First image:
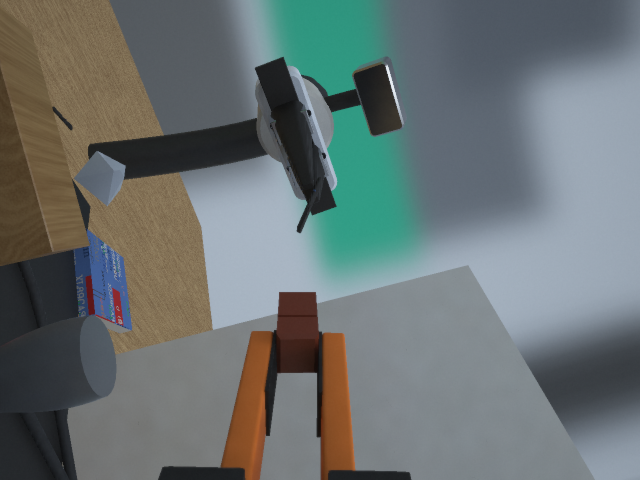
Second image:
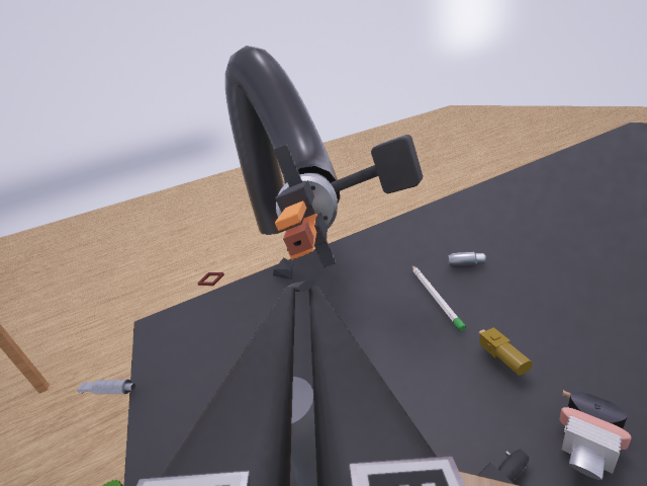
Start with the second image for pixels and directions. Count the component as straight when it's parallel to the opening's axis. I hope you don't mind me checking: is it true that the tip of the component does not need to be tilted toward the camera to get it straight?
No
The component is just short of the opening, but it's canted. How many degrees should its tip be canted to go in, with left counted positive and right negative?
-9°
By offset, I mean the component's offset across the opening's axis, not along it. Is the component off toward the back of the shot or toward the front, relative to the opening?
Toward the front
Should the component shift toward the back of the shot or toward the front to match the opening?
Toward the back
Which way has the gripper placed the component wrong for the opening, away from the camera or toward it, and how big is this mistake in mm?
Toward the camera, 2 mm.
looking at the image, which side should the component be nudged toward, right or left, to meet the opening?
left
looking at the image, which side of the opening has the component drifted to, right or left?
right
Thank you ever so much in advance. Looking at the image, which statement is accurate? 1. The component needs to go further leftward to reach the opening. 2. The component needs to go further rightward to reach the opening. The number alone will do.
1
